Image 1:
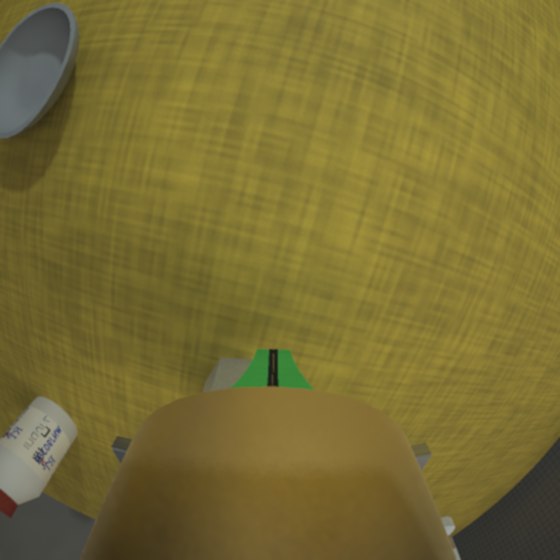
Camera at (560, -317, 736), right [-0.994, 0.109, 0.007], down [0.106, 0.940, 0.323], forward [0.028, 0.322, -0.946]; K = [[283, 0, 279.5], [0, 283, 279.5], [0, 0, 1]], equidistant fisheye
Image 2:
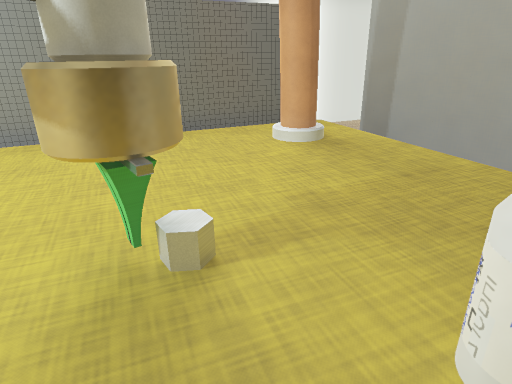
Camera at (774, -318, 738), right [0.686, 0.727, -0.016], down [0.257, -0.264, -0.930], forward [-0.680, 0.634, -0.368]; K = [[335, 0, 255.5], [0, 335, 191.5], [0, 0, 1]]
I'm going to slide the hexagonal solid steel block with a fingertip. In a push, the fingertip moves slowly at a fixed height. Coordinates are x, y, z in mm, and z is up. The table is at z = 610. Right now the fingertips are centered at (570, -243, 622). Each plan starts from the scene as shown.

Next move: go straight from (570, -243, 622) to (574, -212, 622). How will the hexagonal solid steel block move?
It slides, and turns clockwise by about 35° (seen from above).

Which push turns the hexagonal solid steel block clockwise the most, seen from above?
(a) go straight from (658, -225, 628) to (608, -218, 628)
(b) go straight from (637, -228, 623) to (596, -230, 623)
(b)

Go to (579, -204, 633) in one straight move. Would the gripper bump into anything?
Yes.

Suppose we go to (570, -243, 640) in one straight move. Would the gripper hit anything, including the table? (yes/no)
no

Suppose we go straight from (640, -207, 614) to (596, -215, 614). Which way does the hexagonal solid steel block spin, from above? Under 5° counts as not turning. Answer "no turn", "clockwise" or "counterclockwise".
no turn

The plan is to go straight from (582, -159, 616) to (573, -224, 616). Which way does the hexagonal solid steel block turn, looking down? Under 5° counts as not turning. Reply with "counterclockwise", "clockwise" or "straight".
counterclockwise

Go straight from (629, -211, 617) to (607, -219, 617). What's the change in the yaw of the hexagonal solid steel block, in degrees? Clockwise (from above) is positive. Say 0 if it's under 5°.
22

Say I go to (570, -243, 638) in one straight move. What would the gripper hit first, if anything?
Nothing
